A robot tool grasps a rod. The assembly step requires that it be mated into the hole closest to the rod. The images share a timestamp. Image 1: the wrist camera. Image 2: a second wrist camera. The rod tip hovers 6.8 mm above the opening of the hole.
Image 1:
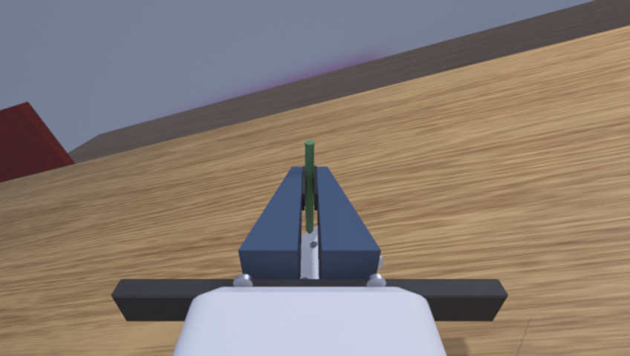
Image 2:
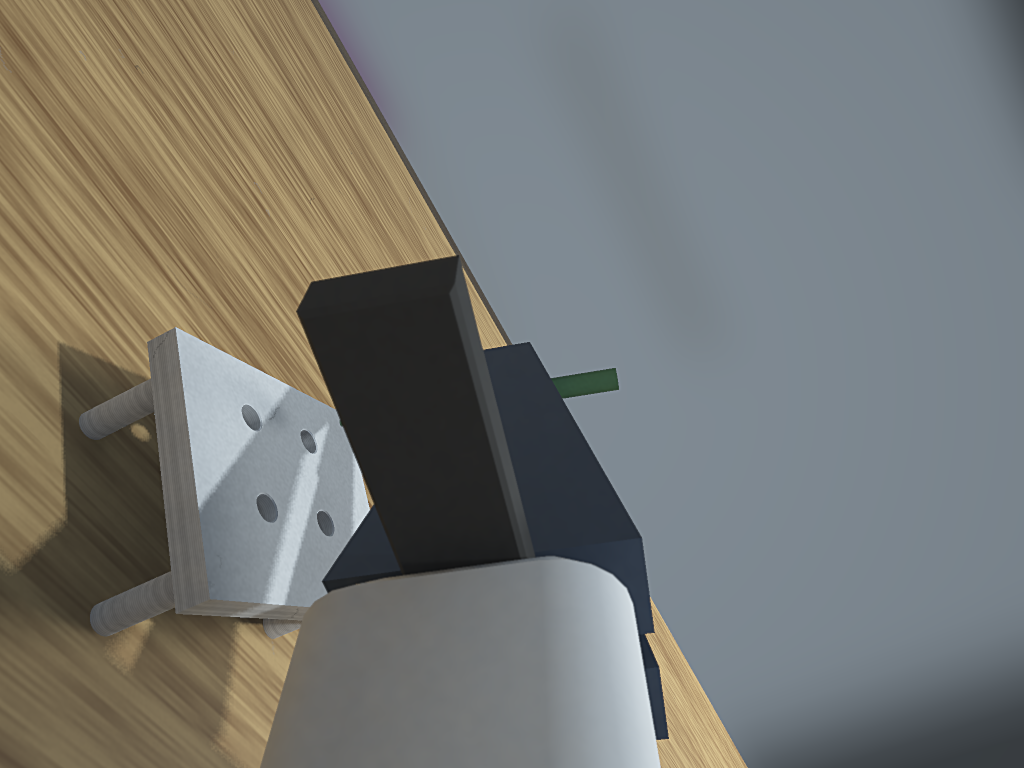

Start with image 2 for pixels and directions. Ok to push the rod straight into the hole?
Not yet. Tilt the rod's back end 15° up in the image and 4° towards the camera, pivoting on its tip. Shift the rod 0.6 mm down in the image and 1.1 mm towards the camera. Then push it straight in.
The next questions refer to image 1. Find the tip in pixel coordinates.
(309,233)
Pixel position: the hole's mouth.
(313,244)
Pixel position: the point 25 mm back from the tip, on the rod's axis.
(309,194)
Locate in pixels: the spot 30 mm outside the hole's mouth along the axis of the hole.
(296,198)
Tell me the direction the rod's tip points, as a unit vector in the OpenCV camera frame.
[0.00, 0.83, 0.56]
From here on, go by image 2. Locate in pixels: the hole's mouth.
(309,441)
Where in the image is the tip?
(340,422)
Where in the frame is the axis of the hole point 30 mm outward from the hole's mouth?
(448,376)
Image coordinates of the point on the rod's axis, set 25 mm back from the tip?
(470,402)
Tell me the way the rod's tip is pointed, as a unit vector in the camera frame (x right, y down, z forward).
[-0.98, 0.16, 0.11]
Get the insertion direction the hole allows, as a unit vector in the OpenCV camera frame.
[-0.89, 0.41, 0.20]
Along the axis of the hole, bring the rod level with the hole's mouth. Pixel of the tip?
(310,437)
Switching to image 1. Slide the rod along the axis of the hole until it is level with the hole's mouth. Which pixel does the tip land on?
(313,242)
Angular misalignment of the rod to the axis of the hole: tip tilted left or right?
Left
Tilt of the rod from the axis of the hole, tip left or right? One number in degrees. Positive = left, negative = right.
14
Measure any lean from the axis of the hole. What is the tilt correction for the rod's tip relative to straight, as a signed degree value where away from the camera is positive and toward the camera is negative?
-7°
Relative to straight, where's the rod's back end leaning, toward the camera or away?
It's leaning toward the camera.
